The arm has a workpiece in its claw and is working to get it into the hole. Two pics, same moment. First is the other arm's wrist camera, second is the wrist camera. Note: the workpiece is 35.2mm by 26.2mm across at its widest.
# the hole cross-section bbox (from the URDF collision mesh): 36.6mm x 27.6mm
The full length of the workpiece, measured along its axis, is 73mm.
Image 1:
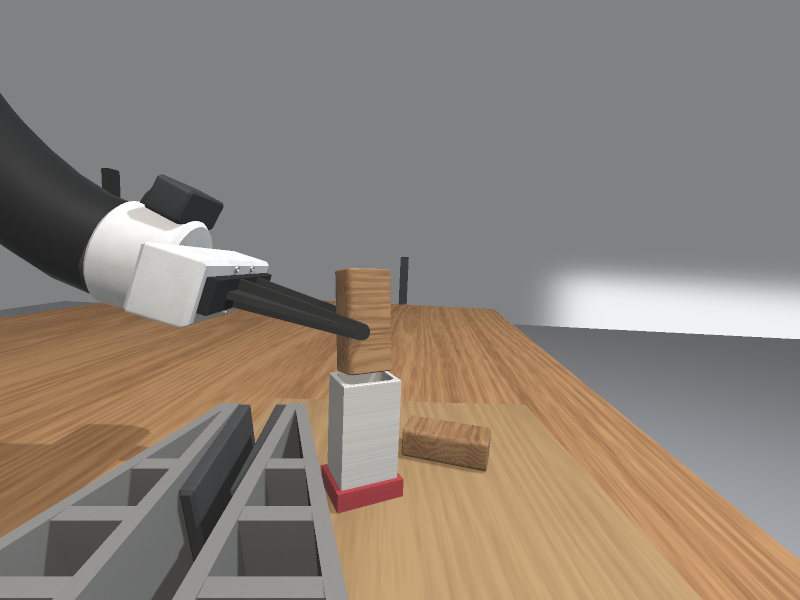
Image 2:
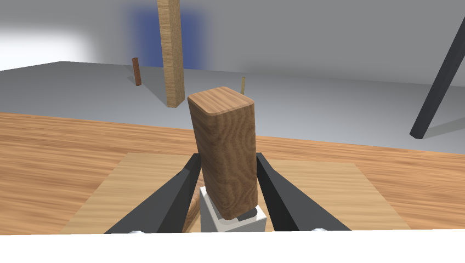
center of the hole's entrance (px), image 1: [364, 376]
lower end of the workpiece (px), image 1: [364, 370]
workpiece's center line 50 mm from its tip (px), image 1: [363, 302]
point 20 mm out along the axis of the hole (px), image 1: [365, 349]
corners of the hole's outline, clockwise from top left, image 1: [334, 373], [380, 368], [395, 379], [347, 385]
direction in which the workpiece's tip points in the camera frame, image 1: [0.02, 1.00, 0.00]
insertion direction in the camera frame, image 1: [-0.04, 0.99, 0.13]
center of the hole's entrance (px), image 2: [230, 201]
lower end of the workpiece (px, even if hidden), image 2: [230, 196]
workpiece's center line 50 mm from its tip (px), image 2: [223, 135]
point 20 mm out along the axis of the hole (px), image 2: [231, 178]
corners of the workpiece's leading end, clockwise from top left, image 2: [205, 189], [234, 176], [259, 204], [226, 222]
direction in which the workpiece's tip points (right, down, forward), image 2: [0.09, 0.87, 0.49]
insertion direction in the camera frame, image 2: [-0.04, 0.90, 0.44]
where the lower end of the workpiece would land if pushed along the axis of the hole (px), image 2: [230, 201]
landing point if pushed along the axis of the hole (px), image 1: [364, 376]
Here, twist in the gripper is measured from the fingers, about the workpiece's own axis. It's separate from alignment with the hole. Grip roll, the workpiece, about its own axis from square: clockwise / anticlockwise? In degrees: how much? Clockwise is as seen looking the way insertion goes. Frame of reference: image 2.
anticlockwise, 28 degrees
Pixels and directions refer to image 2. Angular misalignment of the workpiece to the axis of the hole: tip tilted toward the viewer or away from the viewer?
away
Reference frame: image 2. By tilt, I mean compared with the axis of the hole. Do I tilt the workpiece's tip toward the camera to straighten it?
Yes.
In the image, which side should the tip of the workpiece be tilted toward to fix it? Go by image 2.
Left
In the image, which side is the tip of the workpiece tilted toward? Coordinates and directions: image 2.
Right
